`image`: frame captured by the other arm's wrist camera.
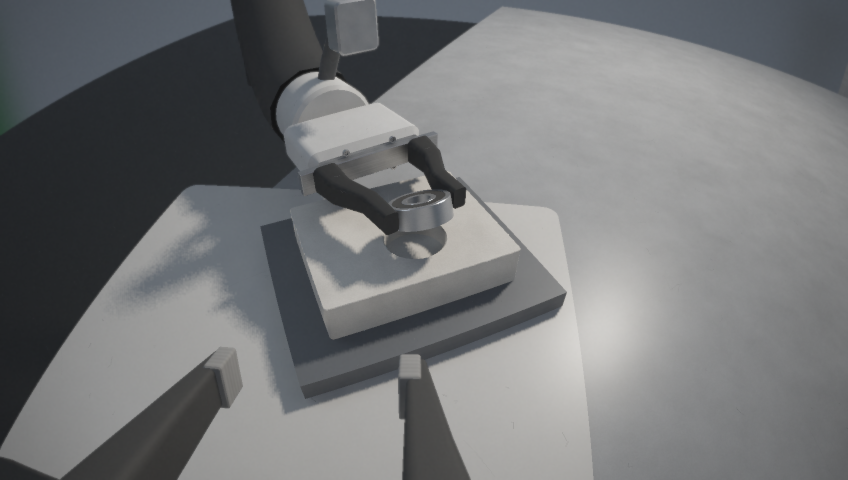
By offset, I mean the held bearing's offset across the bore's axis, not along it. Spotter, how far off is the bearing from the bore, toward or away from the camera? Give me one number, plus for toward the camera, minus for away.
+3 mm
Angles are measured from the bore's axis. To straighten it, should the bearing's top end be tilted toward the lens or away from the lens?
Toward the lens, 19 degrees.
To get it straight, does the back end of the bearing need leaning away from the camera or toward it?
Toward the camera
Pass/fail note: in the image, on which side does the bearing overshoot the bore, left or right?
Right
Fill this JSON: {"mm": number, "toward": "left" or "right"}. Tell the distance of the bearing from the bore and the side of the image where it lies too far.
{"mm": 5, "toward": "right"}
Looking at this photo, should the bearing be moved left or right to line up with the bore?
It should be moved left.
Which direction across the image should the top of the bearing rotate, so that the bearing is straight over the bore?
Right
